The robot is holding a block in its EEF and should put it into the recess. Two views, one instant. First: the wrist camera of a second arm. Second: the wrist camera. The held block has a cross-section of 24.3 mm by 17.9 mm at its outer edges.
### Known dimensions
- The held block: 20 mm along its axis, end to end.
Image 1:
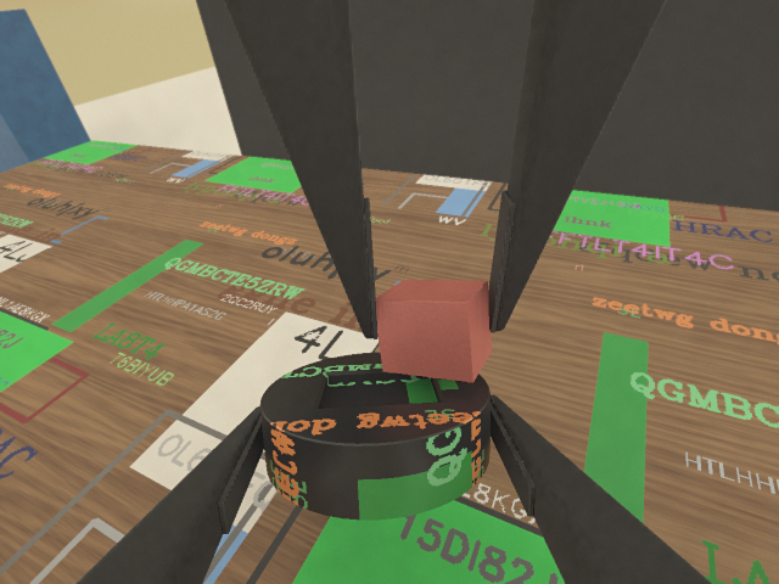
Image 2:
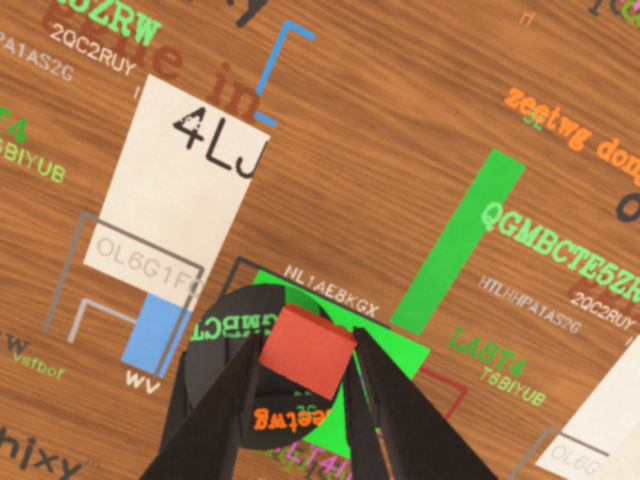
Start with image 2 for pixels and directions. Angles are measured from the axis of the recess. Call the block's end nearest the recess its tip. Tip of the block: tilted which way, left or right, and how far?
4.6° to the right
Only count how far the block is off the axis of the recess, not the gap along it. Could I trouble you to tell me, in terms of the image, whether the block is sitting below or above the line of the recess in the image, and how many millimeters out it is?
Above, 7.1 mm
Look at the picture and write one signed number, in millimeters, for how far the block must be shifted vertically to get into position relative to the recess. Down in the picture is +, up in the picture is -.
+7.1 mm
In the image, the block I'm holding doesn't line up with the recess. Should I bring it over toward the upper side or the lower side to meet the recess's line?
lower
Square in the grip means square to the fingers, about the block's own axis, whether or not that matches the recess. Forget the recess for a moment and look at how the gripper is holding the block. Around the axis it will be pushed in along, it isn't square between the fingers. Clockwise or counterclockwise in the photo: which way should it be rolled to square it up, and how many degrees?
counterclockwise, 29.0 degrees
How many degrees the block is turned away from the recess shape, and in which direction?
29.2° clockwise
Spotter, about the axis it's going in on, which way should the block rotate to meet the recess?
Counterclockwise
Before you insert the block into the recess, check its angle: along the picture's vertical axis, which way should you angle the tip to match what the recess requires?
Down
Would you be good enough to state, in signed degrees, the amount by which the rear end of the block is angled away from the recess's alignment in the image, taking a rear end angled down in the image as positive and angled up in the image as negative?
+6.5°
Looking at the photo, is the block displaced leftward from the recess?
No
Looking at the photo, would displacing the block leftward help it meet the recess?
Yes
